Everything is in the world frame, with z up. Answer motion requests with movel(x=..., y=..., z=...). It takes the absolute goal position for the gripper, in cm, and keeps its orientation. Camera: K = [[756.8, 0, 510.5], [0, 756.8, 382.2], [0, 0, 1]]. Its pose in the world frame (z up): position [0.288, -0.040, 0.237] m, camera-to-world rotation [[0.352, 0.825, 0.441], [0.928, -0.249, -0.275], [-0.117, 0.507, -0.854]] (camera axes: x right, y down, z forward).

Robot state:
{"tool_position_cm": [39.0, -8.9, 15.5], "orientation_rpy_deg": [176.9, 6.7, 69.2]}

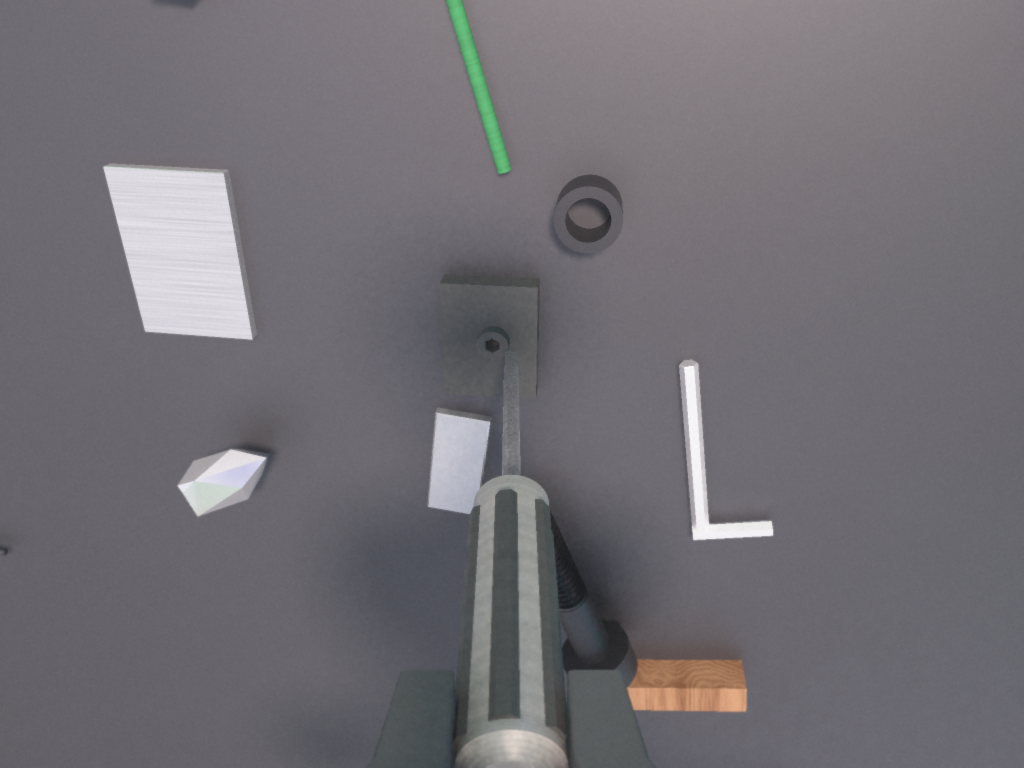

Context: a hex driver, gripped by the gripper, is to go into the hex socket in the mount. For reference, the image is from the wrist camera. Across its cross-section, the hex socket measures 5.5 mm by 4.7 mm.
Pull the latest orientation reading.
[176.9, 6.7, 69.2]

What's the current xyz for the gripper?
[39.0, -8.9, 15.5]

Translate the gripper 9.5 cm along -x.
movel(x=29.5, y=-8.9, z=15.5)
